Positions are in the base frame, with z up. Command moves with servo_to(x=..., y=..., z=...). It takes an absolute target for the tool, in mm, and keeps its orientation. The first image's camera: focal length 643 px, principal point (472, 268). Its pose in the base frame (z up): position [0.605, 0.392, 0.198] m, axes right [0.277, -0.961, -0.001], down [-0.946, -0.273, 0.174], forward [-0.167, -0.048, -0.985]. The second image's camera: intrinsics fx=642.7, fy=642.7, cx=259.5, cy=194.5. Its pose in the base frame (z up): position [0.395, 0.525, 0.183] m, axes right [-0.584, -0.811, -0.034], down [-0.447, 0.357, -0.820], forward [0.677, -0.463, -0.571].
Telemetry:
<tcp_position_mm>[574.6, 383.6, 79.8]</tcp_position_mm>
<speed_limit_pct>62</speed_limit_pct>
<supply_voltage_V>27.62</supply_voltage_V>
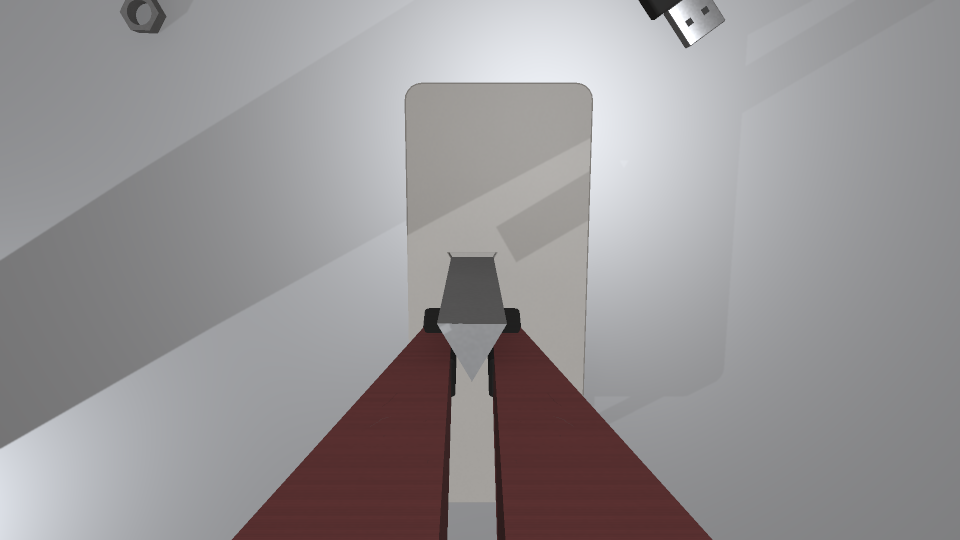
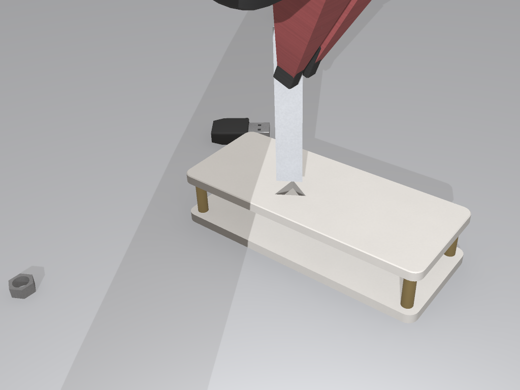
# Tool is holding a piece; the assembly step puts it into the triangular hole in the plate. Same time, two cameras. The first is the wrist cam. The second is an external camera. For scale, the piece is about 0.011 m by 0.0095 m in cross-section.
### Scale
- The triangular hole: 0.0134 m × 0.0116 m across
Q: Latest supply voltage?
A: 27.62 V
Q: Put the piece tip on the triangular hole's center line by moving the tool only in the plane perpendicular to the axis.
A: servo_to(x=574.2, y=383.4, z=79.8)
